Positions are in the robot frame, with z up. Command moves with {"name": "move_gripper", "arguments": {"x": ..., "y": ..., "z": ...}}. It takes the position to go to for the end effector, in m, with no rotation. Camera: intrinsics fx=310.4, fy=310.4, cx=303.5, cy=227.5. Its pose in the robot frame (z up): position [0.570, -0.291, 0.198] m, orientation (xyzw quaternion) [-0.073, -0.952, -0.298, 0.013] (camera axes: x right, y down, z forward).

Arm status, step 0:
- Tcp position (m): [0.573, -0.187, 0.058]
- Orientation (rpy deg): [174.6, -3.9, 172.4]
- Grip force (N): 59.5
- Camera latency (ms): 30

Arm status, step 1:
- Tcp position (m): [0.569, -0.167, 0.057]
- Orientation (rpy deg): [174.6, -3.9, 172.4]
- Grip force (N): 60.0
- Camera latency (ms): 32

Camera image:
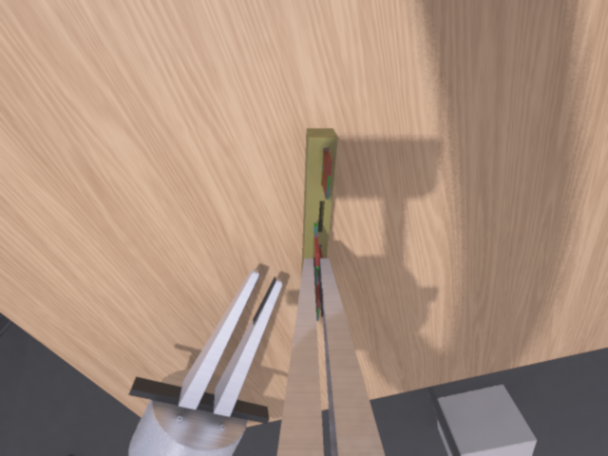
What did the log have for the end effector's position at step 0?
[0.573, -0.187, 0.058]

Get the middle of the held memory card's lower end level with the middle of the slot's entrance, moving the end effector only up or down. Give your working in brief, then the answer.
Now at [0.569, -0.167, 0.057]
Move by [0.000, 0.000, -0.013]
x: 0.569 + 0.000 = 0.569
y: -0.167 + 0.000 = -0.167
z: 0.057 - 0.013 = 0.044
Answer: {"name": "move_gripper", "arguments": {"x": 0.569, "y": -0.167, "z": 0.044}}

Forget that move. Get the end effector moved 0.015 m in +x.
{"name": "move_gripper", "arguments": {"x": 0.584, "y": -0.167, "z": 0.057}}
